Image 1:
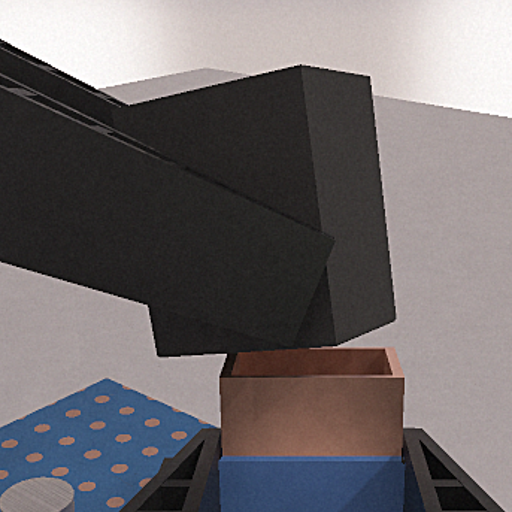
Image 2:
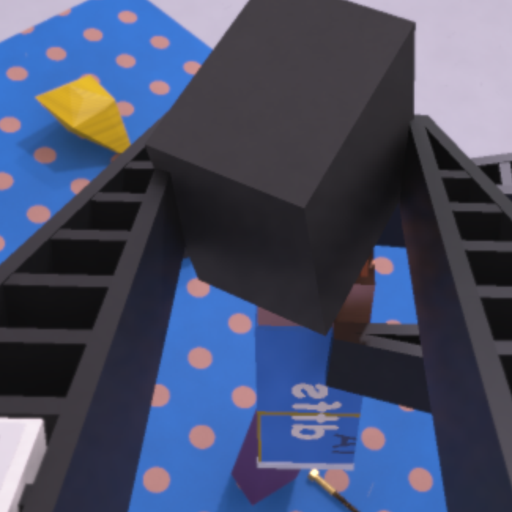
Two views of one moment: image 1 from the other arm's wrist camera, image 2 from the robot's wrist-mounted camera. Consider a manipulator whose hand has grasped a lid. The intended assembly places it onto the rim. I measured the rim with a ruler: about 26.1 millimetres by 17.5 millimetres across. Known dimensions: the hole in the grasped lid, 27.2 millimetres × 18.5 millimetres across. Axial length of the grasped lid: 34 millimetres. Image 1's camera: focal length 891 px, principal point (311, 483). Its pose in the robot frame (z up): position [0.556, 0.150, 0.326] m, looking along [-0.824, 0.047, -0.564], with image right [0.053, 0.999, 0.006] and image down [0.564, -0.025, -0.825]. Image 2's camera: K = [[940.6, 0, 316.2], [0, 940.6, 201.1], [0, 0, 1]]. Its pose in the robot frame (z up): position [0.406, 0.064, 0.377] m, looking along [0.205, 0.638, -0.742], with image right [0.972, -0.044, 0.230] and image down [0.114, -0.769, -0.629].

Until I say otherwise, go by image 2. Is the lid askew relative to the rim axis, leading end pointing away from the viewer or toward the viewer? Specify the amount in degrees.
8 degrees away
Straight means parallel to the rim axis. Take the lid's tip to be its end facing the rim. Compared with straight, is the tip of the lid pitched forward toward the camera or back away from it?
The tip is pitched back away from the camera.
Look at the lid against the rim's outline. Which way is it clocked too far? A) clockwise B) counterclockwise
A
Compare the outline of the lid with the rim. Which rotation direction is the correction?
Counterclockwise
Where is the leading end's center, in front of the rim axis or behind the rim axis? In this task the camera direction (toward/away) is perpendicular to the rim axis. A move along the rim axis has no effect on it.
In front
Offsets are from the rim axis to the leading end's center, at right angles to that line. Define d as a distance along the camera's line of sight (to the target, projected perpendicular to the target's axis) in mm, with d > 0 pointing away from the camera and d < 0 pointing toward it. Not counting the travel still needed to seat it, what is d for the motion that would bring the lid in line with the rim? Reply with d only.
5.0
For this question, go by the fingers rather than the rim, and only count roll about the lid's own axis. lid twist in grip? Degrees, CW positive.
+27°
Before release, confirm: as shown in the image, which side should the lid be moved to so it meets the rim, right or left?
Right
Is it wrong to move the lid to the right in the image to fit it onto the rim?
No
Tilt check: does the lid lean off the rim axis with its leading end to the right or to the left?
Right
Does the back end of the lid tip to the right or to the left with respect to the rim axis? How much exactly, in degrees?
6 degrees left
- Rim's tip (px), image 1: (311, 361)
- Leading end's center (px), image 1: (278, 339)
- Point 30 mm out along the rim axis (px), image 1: (311, 147)
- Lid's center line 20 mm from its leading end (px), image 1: (258, 200)
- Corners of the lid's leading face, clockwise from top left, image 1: (157, 358), (232, 333), (396, 321), (336, 346)
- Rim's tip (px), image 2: (317, 214)
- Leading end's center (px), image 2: (308, 227)
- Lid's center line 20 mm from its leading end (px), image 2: (295, 150)
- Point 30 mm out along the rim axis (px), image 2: (324, 71)
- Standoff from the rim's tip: 0.30 cm
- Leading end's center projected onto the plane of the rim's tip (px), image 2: (308, 239)
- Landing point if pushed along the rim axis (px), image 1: (279, 358)
